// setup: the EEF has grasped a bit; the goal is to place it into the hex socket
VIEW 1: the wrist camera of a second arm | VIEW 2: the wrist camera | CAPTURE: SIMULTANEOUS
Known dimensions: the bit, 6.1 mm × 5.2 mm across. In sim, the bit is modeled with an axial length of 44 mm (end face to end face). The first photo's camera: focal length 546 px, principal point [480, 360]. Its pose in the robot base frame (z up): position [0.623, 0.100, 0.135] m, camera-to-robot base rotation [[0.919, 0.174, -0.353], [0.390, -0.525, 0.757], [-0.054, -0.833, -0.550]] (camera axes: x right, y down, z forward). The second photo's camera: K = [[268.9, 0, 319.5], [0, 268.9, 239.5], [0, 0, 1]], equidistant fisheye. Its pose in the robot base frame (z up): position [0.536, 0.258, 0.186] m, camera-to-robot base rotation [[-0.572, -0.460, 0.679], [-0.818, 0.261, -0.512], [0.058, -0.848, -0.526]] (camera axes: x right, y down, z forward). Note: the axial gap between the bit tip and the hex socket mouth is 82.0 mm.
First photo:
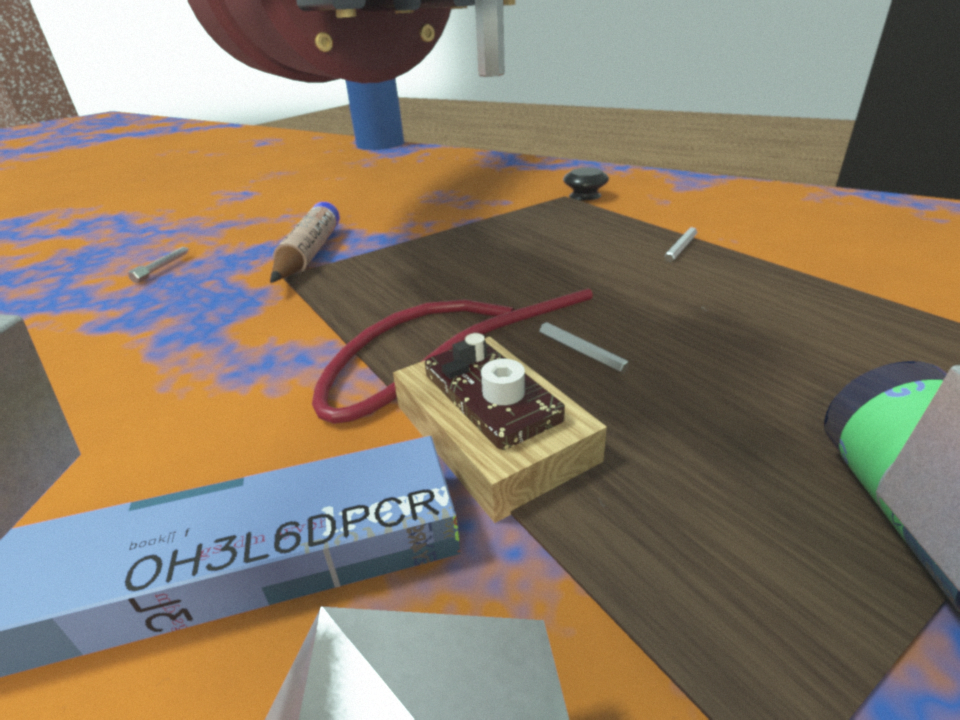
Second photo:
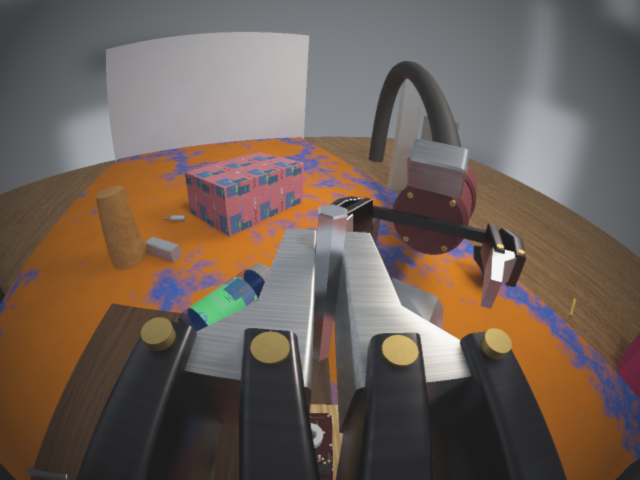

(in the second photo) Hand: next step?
It's lined up and straight, so slide it straight in.
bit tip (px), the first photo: [491, 75]
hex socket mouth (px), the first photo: [502, 370]
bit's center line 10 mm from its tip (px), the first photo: [489, 24]
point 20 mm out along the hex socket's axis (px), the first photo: [500, 314]
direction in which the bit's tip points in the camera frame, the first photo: [0.05, 0.83, 0.55]
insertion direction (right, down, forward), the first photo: [0.05, 0.83, 0.55]
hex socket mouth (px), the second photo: [310, 434]
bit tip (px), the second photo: [319, 353]
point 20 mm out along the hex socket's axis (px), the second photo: [311, 423]
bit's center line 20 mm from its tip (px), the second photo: [323, 305]
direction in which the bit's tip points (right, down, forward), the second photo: [-0.06, 0.85, 0.52]
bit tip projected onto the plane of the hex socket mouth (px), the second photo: [310, 434]
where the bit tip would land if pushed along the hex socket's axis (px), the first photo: [502, 370]
